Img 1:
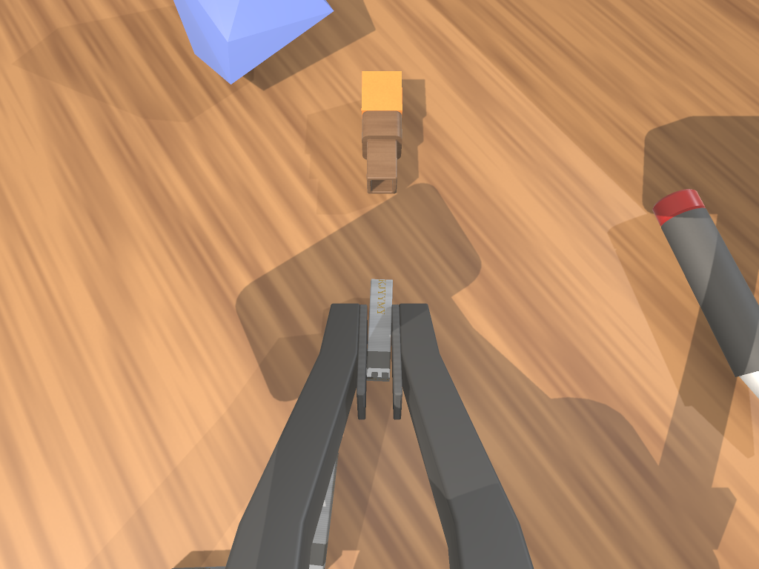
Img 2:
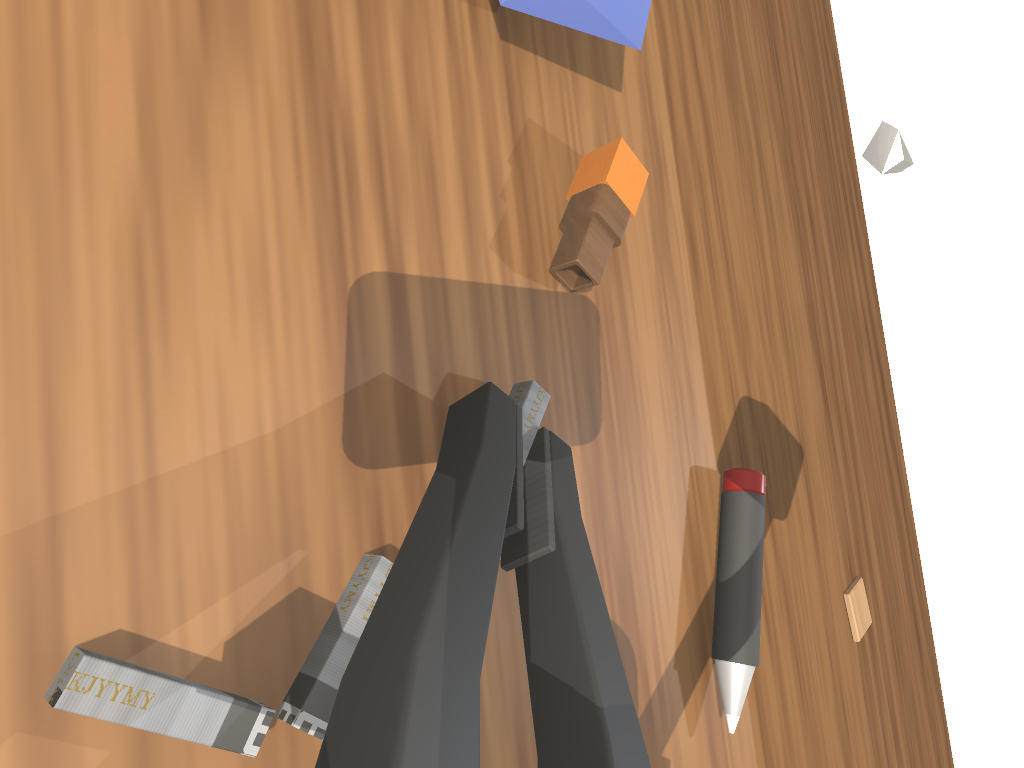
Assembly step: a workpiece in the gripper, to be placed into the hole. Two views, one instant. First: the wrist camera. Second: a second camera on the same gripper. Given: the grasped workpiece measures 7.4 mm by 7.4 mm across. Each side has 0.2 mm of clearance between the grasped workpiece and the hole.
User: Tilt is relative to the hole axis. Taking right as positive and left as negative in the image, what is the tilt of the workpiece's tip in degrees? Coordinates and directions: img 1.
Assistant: 2°
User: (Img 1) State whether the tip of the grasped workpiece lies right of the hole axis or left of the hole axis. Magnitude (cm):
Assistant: left, 0.01 cm
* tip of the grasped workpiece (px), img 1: [381, 283]
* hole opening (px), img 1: [381, 186]
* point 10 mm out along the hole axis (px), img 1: [382, 209]
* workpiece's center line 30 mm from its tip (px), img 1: [378, 371]
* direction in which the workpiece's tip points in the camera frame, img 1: [0.04, -0.93, 0.37]
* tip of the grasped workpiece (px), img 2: [532, 390]
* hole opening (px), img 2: [574, 277]
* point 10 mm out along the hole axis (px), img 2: [564, 304]
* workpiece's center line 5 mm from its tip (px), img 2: [525, 406]
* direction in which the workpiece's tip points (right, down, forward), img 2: [0.35, -0.80, 0.49]
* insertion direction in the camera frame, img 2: [0.32, -0.82, 0.47]
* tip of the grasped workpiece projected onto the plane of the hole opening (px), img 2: [574, 277]
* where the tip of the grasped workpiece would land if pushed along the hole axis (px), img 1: [381, 186]
